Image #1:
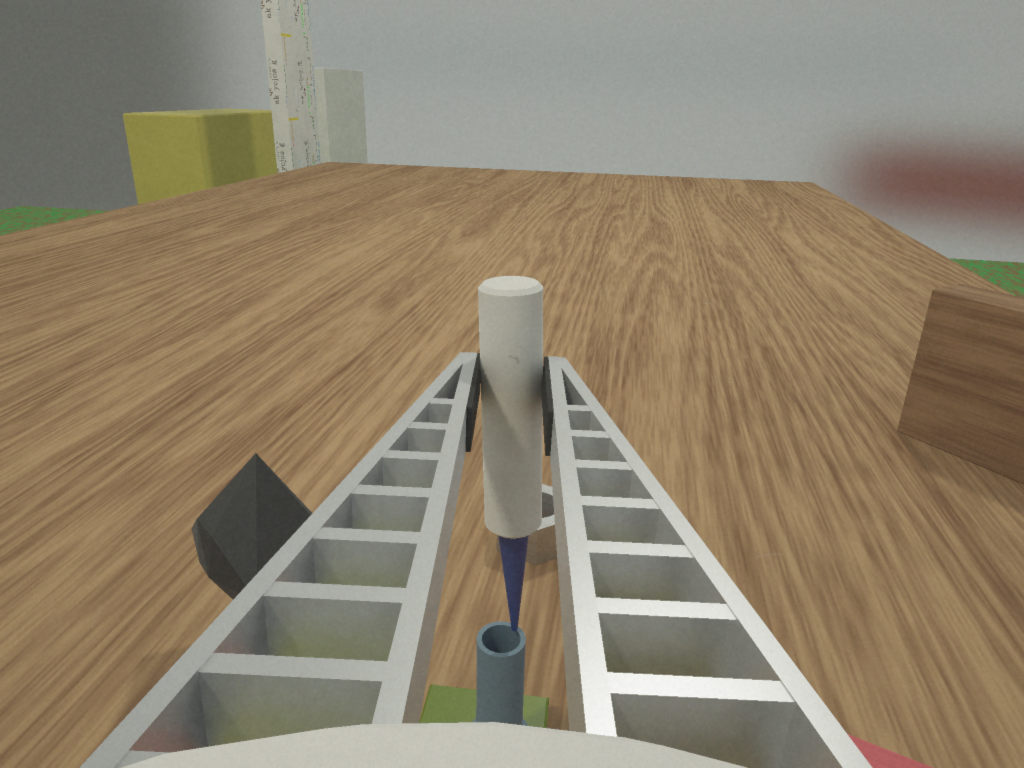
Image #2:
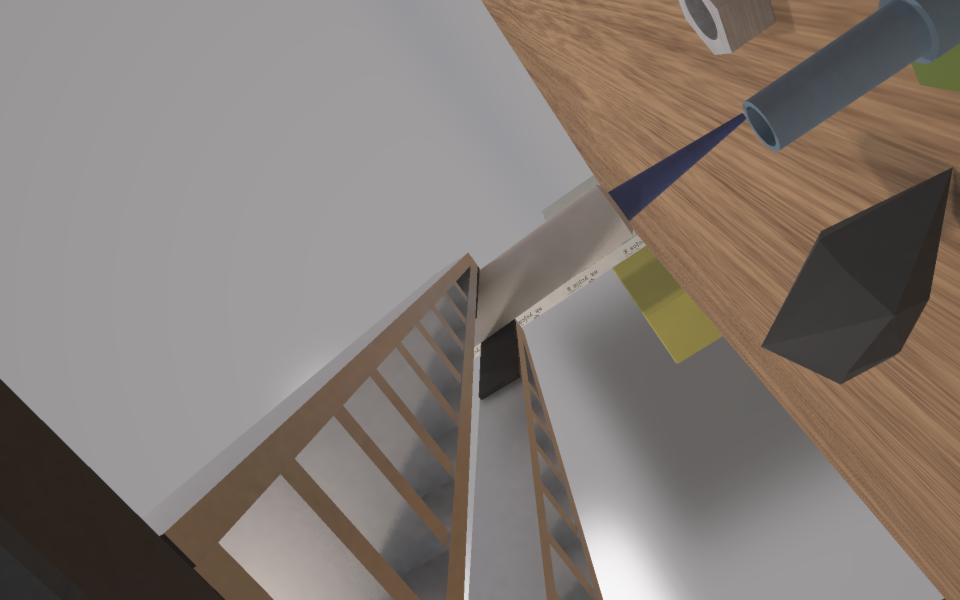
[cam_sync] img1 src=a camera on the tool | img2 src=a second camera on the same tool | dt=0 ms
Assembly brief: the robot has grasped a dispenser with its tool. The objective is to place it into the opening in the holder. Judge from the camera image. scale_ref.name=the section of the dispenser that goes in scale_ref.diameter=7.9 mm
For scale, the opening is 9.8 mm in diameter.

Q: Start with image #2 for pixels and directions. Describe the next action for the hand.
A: Move the dispenser 3.7 mm toward the bottom of the picture and 1.1 mm to the near side. Then slide it straight in.
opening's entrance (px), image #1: x=501, y=638
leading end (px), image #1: x=514, y=629
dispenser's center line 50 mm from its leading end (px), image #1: x=512, y=454
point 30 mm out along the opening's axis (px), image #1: x=503, y=538
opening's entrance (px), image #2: x=760, y=126
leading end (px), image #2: x=744, y=116
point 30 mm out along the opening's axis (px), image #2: x=635, y=211
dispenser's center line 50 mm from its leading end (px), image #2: x=547, y=258
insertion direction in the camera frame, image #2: [0.81, -0.55, -0.19]
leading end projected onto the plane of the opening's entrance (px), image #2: x=749, y=112
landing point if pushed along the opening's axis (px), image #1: x=514, y=633
